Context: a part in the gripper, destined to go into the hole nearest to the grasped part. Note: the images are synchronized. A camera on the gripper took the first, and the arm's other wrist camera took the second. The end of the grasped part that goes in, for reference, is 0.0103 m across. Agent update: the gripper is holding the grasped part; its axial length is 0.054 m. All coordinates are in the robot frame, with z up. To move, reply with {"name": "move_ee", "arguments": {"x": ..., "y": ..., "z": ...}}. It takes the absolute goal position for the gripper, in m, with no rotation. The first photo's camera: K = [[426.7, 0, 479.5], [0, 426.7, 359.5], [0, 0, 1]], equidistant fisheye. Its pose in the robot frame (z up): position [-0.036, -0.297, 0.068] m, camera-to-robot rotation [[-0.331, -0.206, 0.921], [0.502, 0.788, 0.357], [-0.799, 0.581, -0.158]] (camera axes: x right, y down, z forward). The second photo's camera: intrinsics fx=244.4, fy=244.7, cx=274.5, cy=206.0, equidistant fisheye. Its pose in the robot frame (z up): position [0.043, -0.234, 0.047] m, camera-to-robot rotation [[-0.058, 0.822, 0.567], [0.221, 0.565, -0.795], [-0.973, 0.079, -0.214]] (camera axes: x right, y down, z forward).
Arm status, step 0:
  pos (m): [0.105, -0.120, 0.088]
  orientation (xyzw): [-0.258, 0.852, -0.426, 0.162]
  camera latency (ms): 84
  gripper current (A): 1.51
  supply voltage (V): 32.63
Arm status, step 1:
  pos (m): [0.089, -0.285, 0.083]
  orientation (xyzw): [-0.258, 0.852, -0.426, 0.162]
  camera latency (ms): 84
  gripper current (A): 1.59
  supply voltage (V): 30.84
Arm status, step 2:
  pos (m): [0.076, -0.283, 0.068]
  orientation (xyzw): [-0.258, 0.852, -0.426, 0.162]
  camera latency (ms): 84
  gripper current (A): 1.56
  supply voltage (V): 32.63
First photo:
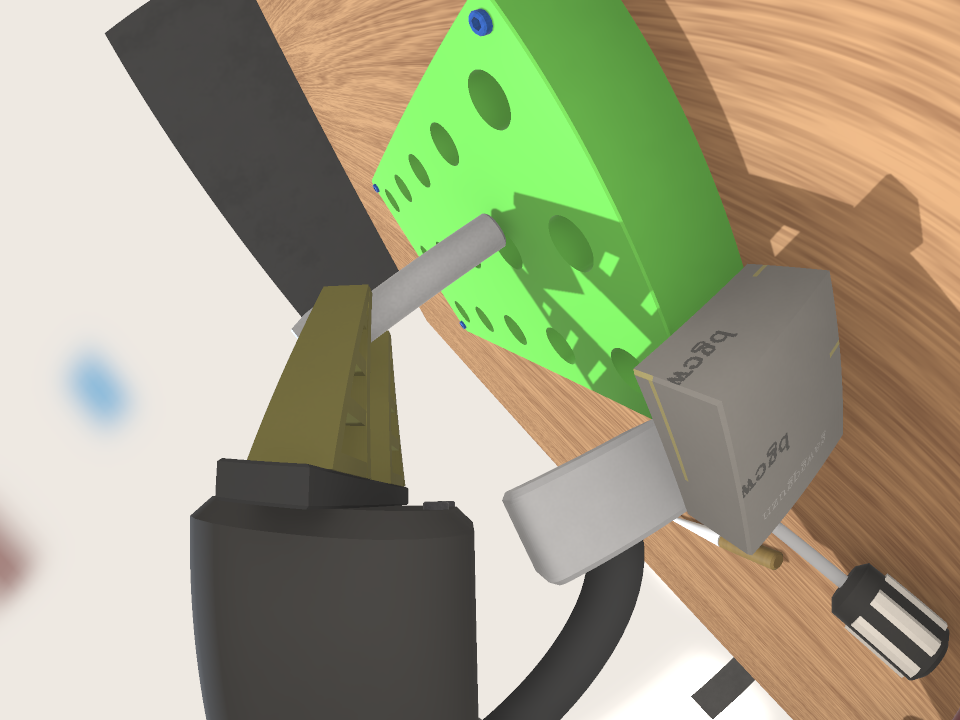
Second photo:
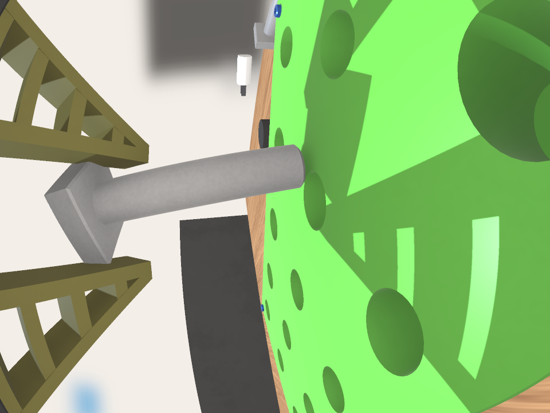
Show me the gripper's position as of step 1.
[0.089, -0.285, 0.083]
